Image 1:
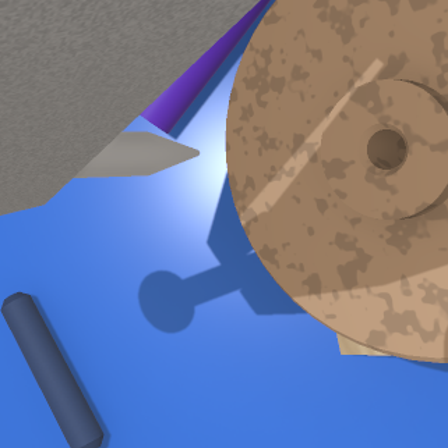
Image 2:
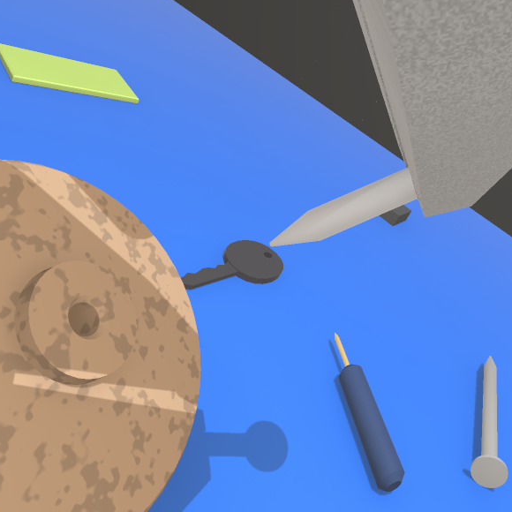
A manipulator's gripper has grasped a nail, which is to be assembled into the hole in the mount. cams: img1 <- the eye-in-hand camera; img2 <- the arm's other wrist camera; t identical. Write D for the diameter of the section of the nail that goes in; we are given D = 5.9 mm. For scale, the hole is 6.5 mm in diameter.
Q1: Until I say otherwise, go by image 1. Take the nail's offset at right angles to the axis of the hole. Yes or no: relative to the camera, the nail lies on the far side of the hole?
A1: Yes
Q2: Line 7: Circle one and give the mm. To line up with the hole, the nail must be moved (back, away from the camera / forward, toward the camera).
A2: Forward, toward the camera, 1 mm
